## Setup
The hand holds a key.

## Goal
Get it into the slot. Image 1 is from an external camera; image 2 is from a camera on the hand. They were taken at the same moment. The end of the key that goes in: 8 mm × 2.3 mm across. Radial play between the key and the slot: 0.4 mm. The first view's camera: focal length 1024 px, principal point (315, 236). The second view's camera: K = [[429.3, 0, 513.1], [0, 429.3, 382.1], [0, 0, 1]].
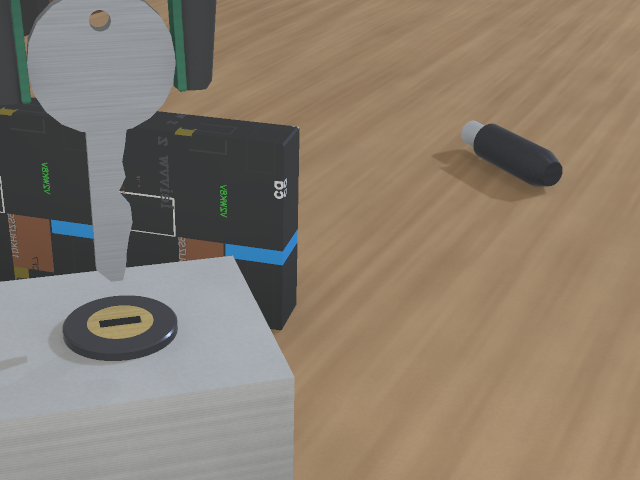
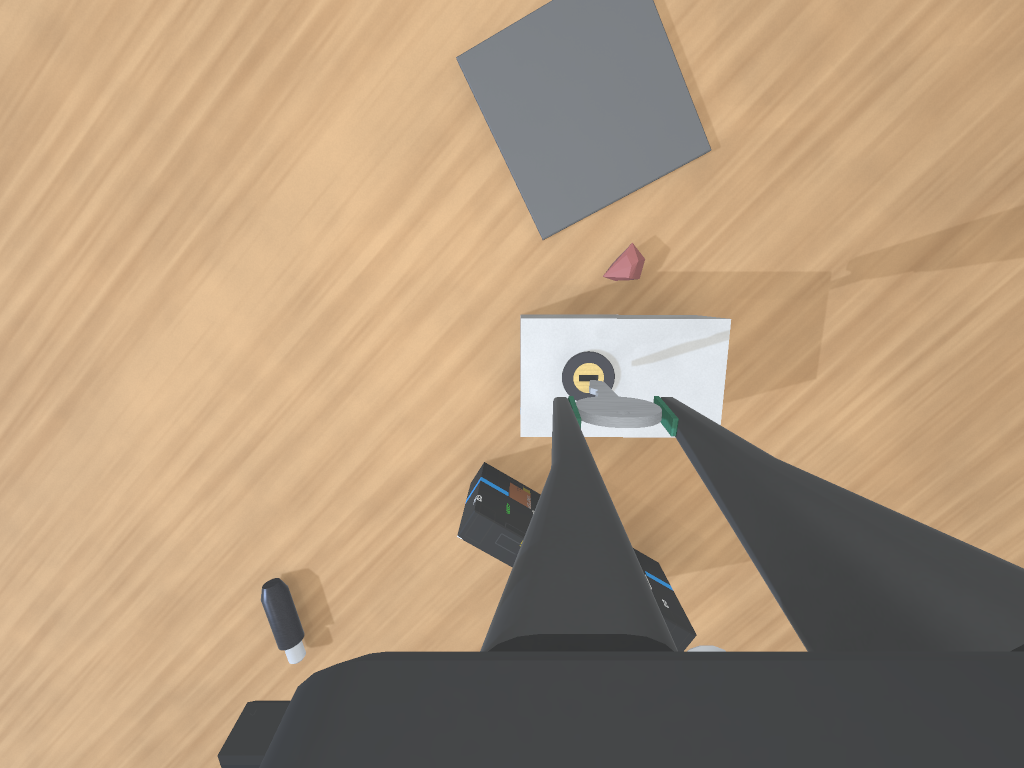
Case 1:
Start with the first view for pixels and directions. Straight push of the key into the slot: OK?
Yes. It's lined up and straight, so guide it straight in.
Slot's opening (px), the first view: (120, 321)
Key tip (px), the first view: (116, 278)
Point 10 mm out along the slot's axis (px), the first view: (117, 280)
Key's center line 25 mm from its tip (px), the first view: (109, 167)
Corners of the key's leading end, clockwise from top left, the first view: (110, 276), (121, 275), (123, 280), (111, 281)
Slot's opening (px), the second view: (588, 378)
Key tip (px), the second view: (592, 382)
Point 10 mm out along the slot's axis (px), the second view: (592, 382)
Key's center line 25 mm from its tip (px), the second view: (604, 395)
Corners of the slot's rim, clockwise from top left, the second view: (579, 374), (598, 374), (598, 381), (579, 381)
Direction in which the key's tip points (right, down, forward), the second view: [0.01, -0.20, 0.98]
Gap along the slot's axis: 10.4 mm
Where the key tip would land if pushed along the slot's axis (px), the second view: (589, 378)
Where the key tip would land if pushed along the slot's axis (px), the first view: (119, 321)
